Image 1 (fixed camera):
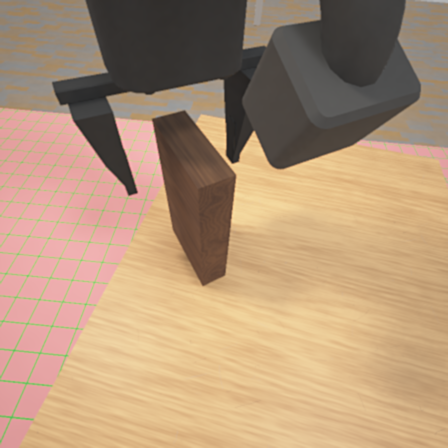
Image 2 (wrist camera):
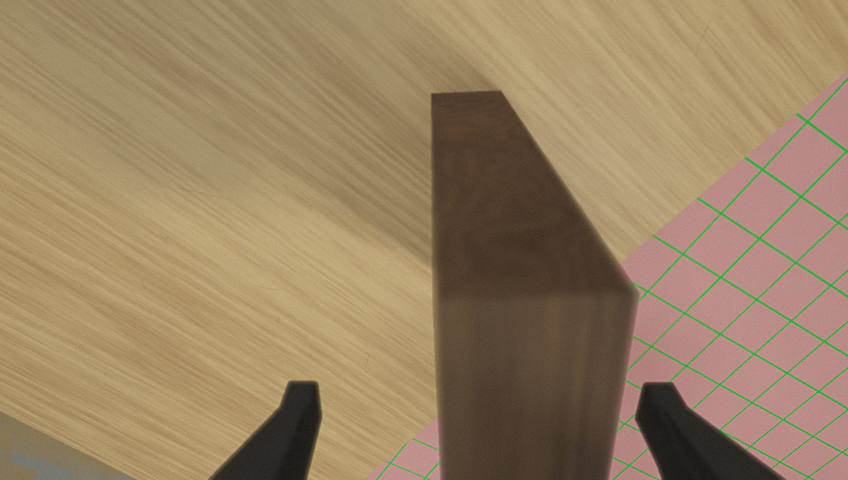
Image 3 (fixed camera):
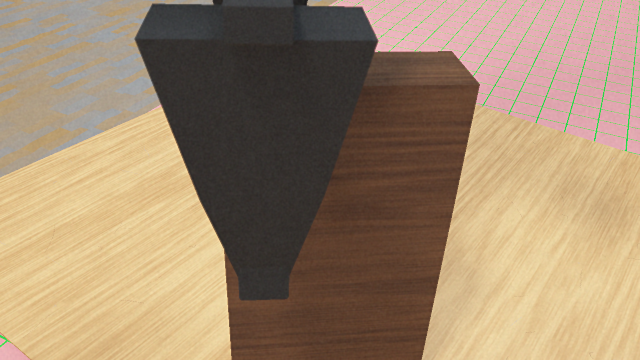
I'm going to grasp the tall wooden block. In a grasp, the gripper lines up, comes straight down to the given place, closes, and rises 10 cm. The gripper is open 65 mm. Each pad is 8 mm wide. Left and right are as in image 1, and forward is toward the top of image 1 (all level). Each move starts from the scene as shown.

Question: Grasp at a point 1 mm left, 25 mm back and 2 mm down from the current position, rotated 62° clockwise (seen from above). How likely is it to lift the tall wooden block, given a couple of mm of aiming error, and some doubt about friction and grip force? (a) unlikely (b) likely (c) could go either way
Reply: c

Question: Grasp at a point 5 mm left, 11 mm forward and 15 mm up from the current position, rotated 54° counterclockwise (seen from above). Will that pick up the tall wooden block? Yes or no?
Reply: No

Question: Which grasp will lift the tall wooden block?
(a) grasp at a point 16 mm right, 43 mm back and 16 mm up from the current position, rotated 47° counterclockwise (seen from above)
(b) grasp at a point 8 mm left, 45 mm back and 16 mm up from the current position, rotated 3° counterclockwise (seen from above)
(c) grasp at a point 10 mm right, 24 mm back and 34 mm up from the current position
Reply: (c)
